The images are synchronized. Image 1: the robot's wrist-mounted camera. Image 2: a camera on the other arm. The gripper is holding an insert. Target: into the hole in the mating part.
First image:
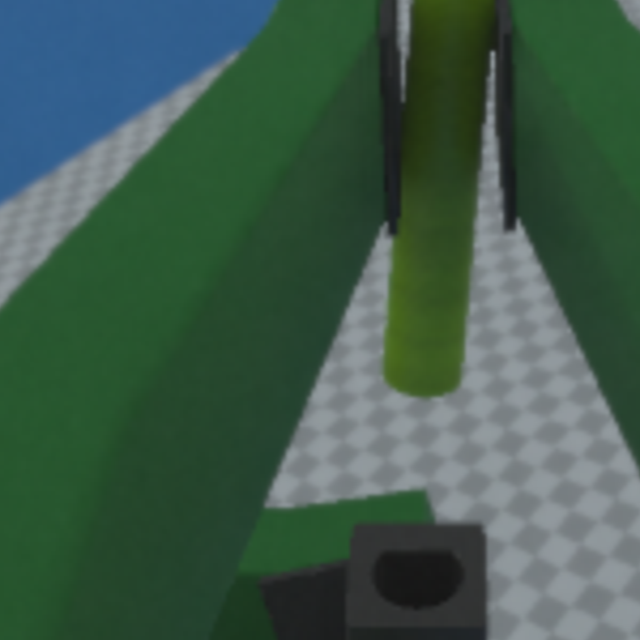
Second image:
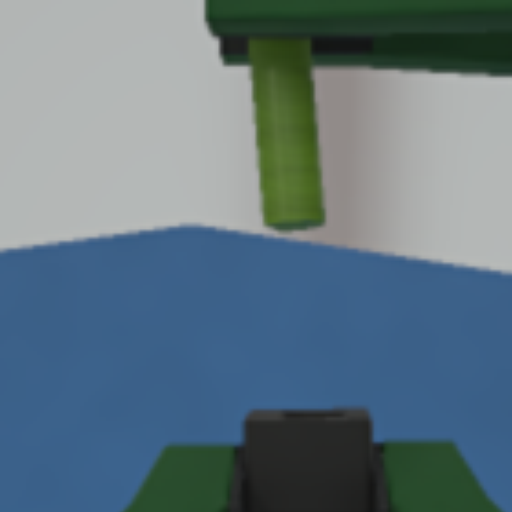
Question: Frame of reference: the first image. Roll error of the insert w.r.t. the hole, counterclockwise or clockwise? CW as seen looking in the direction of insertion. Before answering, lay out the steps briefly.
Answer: Across its tip, its midline runs from [383, 365] to [461, 383]
Matched to the hole, that would run from [381, 371] to [462, 377]
So it's rolled about 14° clockwise
Final answer: clockwise
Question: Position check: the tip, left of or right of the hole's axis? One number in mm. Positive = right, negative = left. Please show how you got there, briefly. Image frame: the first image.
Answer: Tip at [421, 374], hole at [417, 571]
Gap along the axis ≈ 24.3 mm
Pushed straight in, it lands at [423, 560]
Its miss has a component of 6.2 px right
Scale that way ≈ 8.72 px/mm
Offset = 6.2 / 8.72 = 0.7 mm
Final answer: 0.7
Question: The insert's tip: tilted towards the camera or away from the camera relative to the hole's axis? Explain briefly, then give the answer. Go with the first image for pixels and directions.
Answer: Tip at [421, 374]
30 mm back along its center line: [443, 119]
If it were straight, that would be at [419, 126]
The difference has a component of 7.9 px away from the camera
At about 4.2 px/mm, that's 7.9 / 4.2 = 1.9 mm
Its tail end leans asin(1.9 / 30) = 4° that way, so its tip points towards the camera
Final answer: towards
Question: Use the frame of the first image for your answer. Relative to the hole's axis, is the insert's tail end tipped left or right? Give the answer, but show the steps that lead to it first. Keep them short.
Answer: Tip at [421, 374]
30 mm back along its center line: [443, 119]
If it were straight, that would be at [419, 126]
The difference has a component of 24.1 px right
At about 9.3 px/mm, that's 24.1 / 9.3 = 2.6 mm
Its tail end leans asin(2.6 / 30) = 5° that way, so its tip points left
Final answer: right
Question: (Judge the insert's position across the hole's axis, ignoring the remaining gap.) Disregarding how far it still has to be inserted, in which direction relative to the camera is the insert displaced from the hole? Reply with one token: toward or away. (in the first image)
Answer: away
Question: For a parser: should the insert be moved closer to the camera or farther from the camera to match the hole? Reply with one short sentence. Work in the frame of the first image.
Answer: It should be moved closer to the camera.
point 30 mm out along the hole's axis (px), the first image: [415, 337]
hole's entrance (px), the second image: [307, 414]
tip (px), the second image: [290, 226]
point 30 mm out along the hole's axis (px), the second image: [303, 180]
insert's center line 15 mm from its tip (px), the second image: [281, 111]
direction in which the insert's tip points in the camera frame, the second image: [0.08, 0.99, -0.07]
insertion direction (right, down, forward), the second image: [0.02, 1.00, 0.02]
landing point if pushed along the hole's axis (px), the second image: [294, 414]
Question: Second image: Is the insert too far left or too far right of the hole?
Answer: left
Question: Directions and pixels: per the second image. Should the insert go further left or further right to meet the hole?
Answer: right
